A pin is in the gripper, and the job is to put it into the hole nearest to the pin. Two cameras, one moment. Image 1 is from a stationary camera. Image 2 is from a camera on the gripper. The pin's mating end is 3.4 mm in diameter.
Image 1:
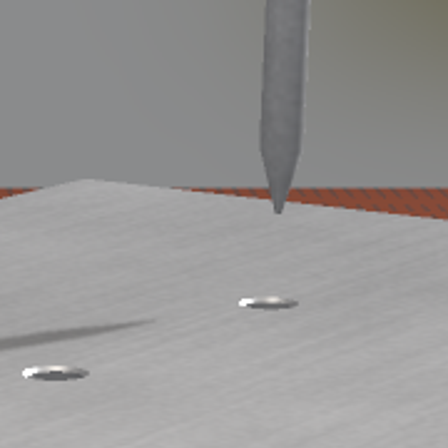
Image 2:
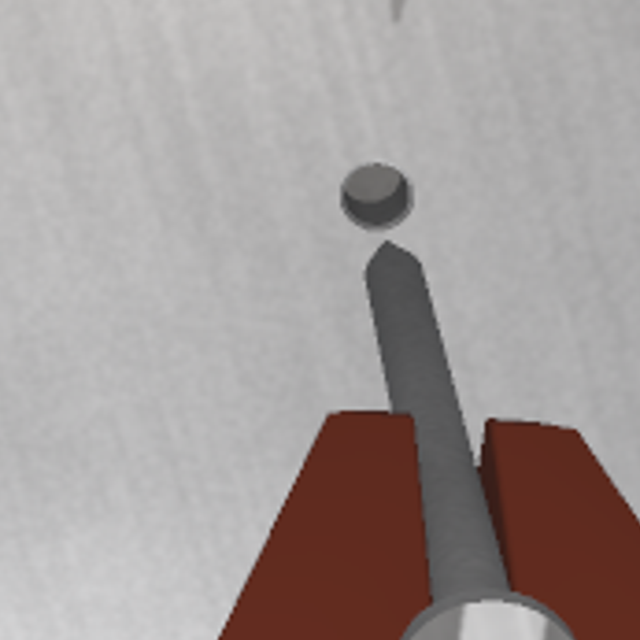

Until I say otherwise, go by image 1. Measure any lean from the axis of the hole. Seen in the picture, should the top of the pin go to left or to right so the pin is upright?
left
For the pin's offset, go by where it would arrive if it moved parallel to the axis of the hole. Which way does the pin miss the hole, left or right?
right
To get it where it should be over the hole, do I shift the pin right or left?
left
